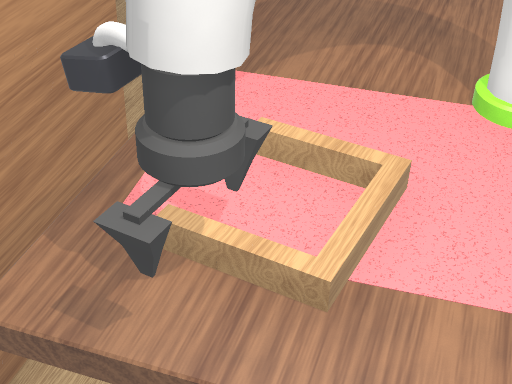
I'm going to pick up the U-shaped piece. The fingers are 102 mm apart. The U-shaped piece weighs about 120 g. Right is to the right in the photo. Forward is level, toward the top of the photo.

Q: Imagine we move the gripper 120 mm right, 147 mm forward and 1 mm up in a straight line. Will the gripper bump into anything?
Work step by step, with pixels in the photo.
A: Path of the gripper's tip: (193, 228) to (350, 120)
Height above the table: 45 mm to 45 mm
Nothing is in the way.
Answer: No
